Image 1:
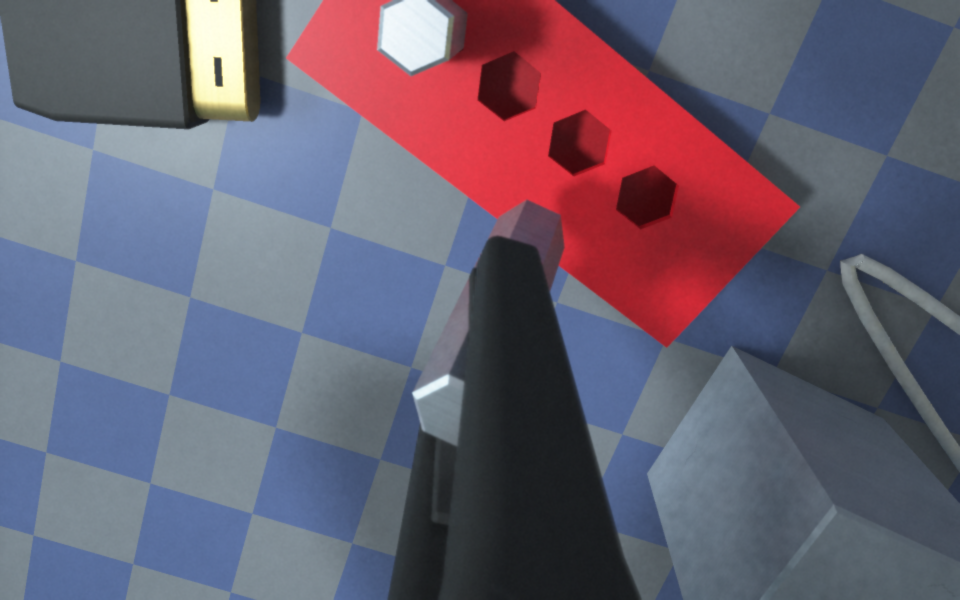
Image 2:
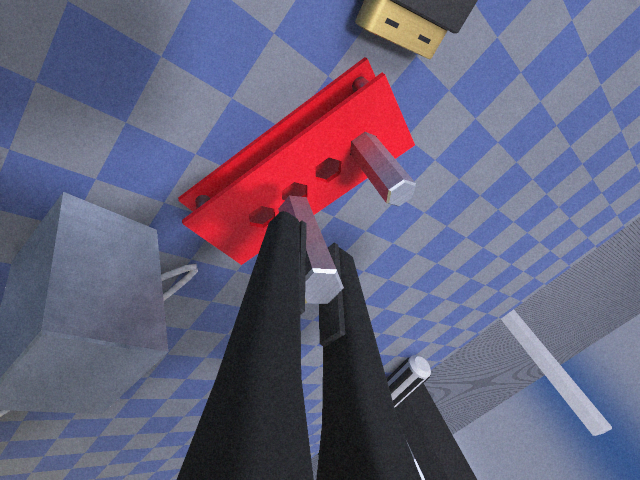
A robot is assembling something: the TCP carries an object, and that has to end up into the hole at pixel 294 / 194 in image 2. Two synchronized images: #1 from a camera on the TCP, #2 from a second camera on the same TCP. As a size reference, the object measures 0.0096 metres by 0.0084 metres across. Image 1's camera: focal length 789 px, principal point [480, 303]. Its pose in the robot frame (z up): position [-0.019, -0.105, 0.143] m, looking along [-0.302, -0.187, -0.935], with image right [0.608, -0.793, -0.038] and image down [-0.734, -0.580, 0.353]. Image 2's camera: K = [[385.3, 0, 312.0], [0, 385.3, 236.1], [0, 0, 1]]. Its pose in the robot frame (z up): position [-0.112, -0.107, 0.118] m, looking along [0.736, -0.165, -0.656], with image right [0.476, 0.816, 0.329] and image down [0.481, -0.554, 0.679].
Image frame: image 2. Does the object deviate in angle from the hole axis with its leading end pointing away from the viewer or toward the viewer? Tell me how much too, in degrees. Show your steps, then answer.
Leading end at [295, 209]
30 mm back along its center line: [314, 268]
If it were straight, that would be at [334, 293]
The difference has a component of 24.9 px toward the viewer
At about 2.59 px/mm, that's 24.9 / 2.59 = 9.6 mm
Its rear end leans asin(9.6 / 30) = 19° that way, so its leading end points away from the viewer
Final answer: 19° away
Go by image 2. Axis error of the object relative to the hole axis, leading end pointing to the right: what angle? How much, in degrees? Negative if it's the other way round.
+3
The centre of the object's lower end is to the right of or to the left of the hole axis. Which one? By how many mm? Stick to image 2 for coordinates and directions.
1.9 mm left
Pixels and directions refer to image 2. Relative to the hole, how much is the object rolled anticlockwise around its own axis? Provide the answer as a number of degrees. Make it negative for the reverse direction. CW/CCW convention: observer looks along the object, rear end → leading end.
+15
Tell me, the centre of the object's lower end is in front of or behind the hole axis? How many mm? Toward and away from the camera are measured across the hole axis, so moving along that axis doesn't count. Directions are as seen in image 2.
11.1 mm in front
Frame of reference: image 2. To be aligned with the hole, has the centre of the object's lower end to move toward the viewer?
No
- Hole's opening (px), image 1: [579, 143]
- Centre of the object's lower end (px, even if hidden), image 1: [532, 229]
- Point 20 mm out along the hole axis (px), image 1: [592, 169]
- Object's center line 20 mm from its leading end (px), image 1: [497, 315]
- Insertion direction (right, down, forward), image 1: [0.04, -0.35, 0.93]
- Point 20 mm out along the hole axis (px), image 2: [315, 235]
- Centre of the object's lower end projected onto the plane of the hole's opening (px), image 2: [277, 172]
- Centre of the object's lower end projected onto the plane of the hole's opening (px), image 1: [529, 199]
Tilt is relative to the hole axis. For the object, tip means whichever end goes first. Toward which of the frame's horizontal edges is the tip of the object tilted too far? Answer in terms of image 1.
Toward the top edge
